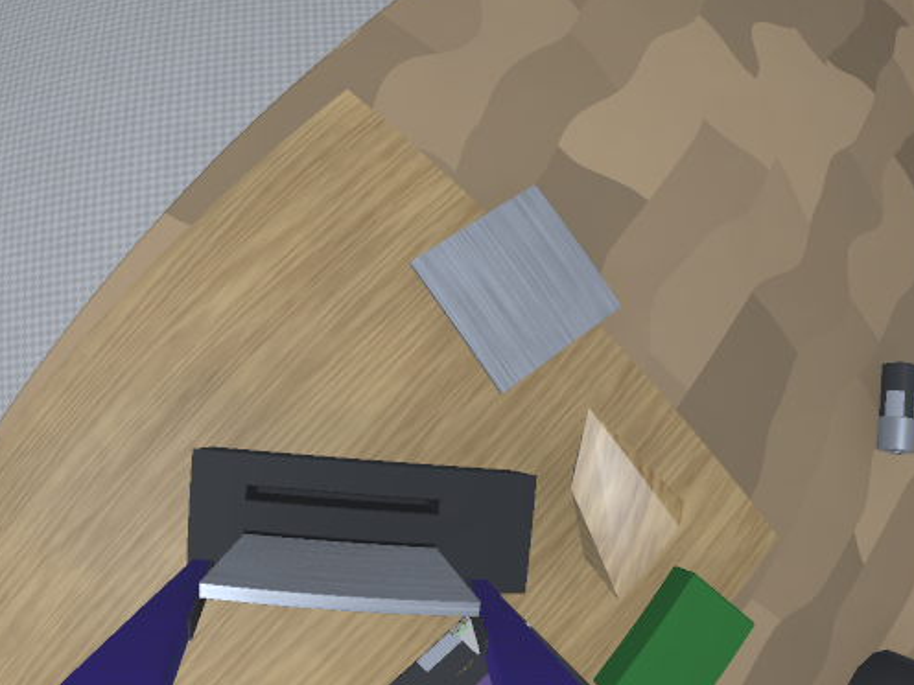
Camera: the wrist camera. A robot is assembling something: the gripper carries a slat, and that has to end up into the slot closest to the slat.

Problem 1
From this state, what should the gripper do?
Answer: It's lined up and straight, so push it straight in.

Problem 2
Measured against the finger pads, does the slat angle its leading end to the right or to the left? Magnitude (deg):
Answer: 0°

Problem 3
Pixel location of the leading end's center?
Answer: (339, 547)

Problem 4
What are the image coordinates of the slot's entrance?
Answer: (339, 545)

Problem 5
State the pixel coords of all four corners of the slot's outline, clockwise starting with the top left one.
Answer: (244, 531), (435, 545), (434, 558), (244, 544)

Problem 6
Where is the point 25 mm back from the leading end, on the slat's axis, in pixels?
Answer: (339, 562)

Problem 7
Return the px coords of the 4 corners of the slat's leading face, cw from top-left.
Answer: (244, 533), (436, 547), (435, 558), (243, 544)

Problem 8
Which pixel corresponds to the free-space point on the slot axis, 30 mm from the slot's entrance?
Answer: (339, 563)

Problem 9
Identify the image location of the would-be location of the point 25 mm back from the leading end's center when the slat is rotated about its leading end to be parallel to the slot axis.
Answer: (339, 561)

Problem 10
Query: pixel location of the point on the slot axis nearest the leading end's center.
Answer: (339, 548)

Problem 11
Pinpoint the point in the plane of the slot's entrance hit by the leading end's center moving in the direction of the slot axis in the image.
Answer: (340, 544)
